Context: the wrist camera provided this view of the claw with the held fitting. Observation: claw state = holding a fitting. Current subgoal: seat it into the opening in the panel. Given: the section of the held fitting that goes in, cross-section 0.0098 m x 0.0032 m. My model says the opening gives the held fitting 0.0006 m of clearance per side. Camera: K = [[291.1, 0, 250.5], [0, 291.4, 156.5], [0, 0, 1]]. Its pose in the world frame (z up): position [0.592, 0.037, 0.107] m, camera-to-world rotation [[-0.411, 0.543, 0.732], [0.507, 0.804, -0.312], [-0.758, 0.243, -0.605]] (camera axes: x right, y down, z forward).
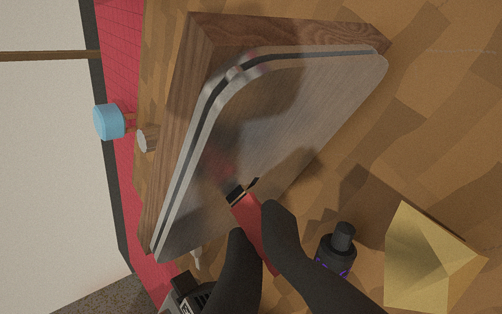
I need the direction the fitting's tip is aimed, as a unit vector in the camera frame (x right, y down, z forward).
[-0.56, -0.76, 0.34]
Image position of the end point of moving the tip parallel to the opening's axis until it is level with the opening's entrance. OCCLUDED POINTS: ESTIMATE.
[234, 190]
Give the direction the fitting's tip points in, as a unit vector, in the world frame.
[0.07, -1.00, 0.04]
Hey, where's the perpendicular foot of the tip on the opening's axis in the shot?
[253, 183]
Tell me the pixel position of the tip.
[234, 190]
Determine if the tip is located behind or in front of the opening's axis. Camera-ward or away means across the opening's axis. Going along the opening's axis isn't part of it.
In front
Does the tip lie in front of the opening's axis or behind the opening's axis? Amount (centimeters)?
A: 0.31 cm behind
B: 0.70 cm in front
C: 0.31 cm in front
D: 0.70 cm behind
B
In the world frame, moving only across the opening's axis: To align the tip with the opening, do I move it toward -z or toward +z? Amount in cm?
1.16 cm -z
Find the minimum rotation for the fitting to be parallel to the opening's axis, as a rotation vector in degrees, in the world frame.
[2, 0, 0]
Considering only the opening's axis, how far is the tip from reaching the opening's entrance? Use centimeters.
0.02 cm
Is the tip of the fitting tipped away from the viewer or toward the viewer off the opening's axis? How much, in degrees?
1° toward
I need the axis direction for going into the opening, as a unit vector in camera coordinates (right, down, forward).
[-0.53, -0.76, 0.36]
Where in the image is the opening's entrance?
[253, 182]
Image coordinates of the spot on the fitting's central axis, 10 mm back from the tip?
[246, 209]
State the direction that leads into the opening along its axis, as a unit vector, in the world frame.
[0.07, -1.00, 0.00]
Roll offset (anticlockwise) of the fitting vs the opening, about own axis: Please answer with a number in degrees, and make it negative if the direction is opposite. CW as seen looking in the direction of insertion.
-28
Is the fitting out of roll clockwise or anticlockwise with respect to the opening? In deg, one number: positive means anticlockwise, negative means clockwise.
-28
